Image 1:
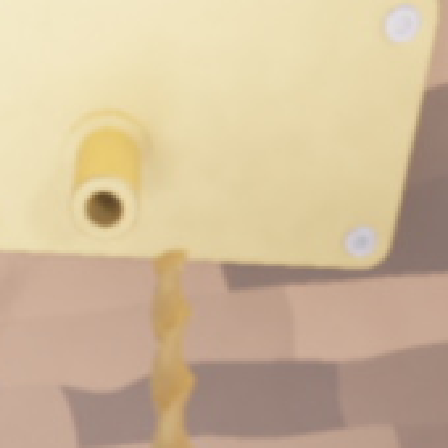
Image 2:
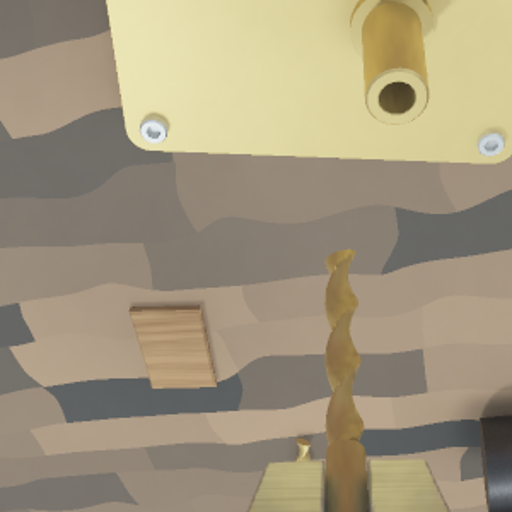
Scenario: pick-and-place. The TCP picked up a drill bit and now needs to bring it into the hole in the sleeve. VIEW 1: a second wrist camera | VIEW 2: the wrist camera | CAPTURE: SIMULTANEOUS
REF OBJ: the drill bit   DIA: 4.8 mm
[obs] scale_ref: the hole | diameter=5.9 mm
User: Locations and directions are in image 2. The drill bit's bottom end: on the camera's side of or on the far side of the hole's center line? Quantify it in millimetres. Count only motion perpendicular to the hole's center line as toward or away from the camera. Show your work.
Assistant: Image 2: leading end at (340, 256), hole at (397, 98)
Image 1: leading end at (170, 257), hole at (104, 209)
Let g be the gap along the axis, d the offset away from image 2's camera, and s the offset to the right in image 2
s ≈ -10.0 mm
In image 2 it looks 20.9 mm out along the axis: 0.58 g + 0.81 d + 0.04 s = 20.9
In image 1 it looks 4.8 mm out along the axis: 0.42 g - 0.89 d + 0.17 s = 4.8
Solving: g = 28.3 mm, d = 6.0 mm
=> 6.0 mm to the far side

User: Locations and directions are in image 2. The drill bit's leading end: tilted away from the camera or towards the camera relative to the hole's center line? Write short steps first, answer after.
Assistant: Leading end at (340, 256)
30 mm back along its center line: (344, 397)
If it were straight, that would be at (344, 420)
The difference has a component of 20.3 px towards the camera
At about 4.64 px/mm, that's 20.3 / 4.64 = 4.4 mm
Its rear end leans asin(4.4 / 30) = 8° that way, so its leading end points away from the camera
=> Away
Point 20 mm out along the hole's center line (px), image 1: (98, 274)
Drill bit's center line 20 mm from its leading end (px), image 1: (172, 364)
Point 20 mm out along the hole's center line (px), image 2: (403, 182)
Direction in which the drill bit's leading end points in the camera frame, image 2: [-0.01, -0.75, 0.67]
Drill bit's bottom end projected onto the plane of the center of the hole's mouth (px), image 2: (337, 135)
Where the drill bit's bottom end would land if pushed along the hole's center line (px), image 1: (168, 164)

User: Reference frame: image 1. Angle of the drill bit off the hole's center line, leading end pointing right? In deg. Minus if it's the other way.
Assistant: 0

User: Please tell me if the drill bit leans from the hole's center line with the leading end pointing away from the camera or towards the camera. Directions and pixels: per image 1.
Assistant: Towards
